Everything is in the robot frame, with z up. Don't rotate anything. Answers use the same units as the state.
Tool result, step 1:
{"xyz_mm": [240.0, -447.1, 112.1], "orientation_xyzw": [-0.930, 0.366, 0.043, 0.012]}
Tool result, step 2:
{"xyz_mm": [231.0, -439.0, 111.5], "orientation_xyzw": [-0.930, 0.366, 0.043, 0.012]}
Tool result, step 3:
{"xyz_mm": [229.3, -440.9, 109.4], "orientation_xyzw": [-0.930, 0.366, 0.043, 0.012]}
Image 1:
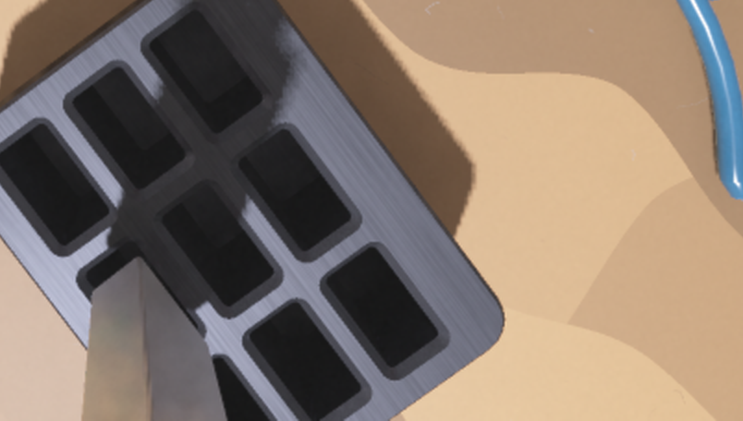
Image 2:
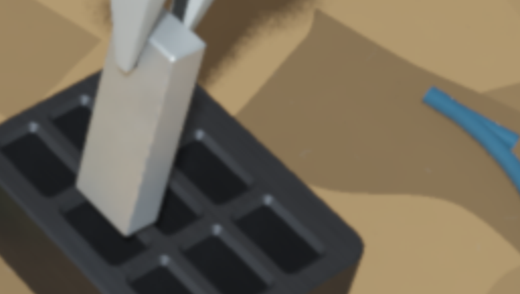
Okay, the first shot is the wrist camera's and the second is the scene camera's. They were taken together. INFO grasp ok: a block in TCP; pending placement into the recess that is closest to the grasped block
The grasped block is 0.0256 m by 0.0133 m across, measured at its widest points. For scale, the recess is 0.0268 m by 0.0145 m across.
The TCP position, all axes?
[229.3, -440.9, 109.4]

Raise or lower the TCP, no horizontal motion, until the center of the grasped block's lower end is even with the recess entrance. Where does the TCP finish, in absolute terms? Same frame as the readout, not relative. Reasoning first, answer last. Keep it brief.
Now at [229.3, -440.9, 109.4]
Move by [0.0, 0.0, -9.5]
x: 229.3 + 0.0 = 229.3
y: -440.9 + 0.0 = -440.9
z: 109.4 - 9.5 = 99.9
So: [229.3, -440.9, 99.9]
